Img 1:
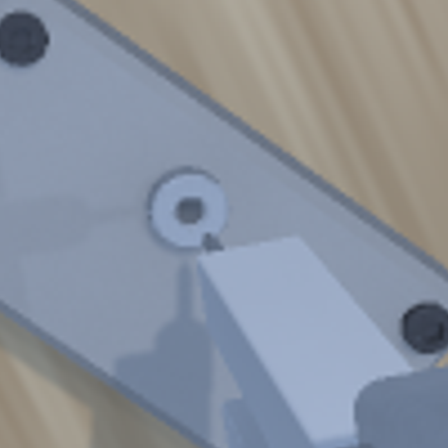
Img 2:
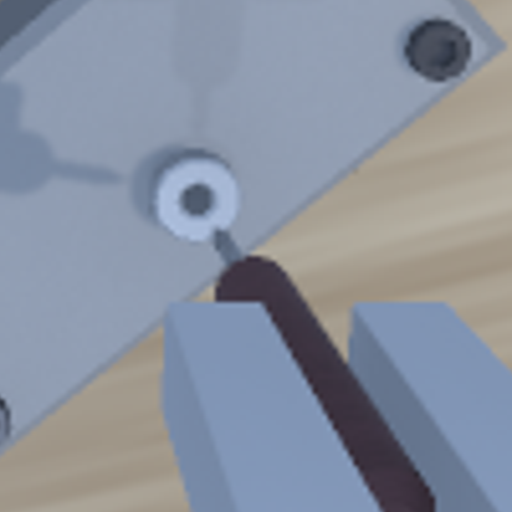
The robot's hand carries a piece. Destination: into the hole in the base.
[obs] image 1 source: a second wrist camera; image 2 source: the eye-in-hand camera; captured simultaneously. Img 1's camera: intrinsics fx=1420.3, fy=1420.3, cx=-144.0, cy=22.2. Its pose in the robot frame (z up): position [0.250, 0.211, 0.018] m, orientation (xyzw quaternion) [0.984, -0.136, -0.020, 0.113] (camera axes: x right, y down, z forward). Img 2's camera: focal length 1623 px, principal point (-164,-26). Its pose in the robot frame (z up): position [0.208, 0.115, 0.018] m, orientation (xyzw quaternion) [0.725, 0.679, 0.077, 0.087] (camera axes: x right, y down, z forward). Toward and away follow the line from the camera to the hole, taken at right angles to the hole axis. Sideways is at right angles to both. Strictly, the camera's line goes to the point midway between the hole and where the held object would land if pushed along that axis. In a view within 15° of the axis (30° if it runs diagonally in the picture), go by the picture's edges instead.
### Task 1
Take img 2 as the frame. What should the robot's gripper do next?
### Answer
It's lined up and straight, so slide it straight in.

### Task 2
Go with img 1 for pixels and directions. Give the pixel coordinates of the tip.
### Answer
(204,233)

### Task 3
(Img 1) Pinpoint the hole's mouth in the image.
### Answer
(191,212)

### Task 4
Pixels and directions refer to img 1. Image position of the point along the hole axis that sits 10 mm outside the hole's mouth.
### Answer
(211,246)

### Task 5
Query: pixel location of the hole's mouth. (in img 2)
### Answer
(198,201)

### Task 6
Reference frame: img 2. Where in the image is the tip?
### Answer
(214,227)

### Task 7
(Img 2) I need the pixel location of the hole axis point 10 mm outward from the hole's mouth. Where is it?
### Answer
(220,241)

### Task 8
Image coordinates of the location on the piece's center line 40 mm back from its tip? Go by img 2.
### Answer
(343,442)

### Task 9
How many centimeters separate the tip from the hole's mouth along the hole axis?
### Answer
0.66 cm

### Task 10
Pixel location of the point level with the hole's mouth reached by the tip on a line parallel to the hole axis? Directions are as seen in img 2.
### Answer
(200,202)

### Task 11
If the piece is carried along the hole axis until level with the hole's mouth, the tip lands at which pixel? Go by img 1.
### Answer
(191,211)

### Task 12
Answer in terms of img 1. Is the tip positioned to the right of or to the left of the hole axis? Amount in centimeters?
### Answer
right, 0.01 cm
